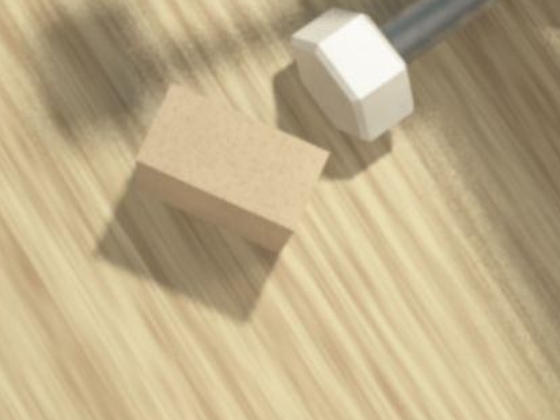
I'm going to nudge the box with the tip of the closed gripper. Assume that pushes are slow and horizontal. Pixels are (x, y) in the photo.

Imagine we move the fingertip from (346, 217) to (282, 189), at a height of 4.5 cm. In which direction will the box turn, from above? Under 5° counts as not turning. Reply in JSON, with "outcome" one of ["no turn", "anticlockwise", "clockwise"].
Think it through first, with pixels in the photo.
In the photo, it goes mostly left.
The center of mass is at (228, 171). Projected to the push's height, it's at (229, 166).
The push's line passes through the center of mass.
Pushing left, through the center of mass, slides it with almost no turn.
Answer: {"outcome": "no turn"}
